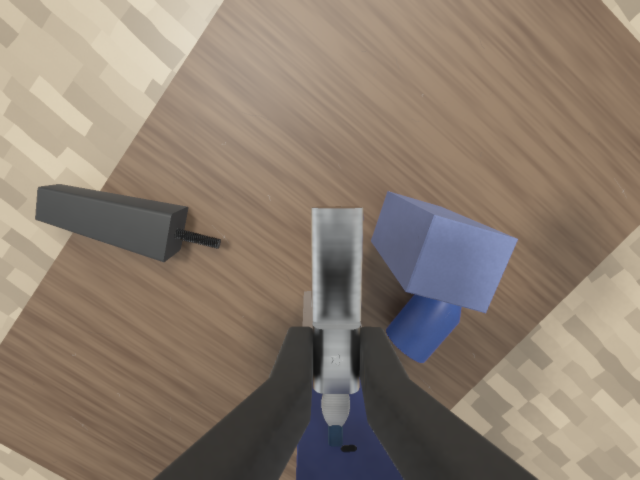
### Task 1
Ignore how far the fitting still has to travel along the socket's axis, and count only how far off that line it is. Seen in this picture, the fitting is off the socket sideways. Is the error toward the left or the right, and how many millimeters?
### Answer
Toward the left, 3.4 mm
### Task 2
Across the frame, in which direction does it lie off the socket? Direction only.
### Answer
left
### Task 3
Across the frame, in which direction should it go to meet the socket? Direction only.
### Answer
right
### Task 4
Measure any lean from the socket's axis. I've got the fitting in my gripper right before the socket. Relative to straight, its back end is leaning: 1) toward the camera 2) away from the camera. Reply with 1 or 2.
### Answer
2
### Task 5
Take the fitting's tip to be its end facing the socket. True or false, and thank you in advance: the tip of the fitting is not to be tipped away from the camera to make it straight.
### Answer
False
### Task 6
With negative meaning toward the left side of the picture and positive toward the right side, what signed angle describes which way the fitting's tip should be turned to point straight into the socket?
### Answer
+3.8°
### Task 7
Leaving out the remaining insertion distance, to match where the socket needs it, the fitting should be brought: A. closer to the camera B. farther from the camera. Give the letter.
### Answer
A
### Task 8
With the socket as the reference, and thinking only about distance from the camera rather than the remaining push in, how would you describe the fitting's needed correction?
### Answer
Closer to the camera
